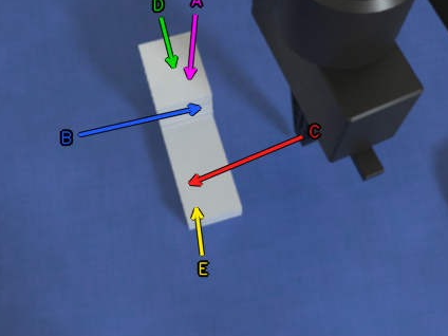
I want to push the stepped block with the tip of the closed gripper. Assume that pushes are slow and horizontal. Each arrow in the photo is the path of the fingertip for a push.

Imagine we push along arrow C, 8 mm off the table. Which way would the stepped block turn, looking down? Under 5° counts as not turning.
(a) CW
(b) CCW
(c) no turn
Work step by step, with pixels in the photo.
The push goes from (301, 137) to (190, 183).
In the photo, it goes mostly left.
The center of mass is at (185, 114). Projected to the push's height, it's at (186, 121).
The push's line passes below the center of mass.
Pushing left, below the center of mass, turns it clockwise.
Answer: a
